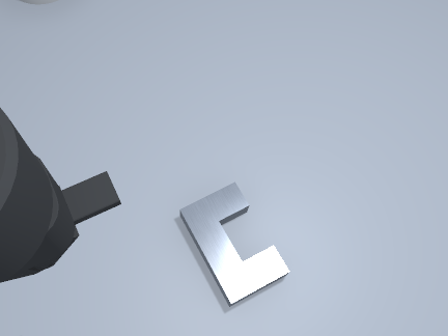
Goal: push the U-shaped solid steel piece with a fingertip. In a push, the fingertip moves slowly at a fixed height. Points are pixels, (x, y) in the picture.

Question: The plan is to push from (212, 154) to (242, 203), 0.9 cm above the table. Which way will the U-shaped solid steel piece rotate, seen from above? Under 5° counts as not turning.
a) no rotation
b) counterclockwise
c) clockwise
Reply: c
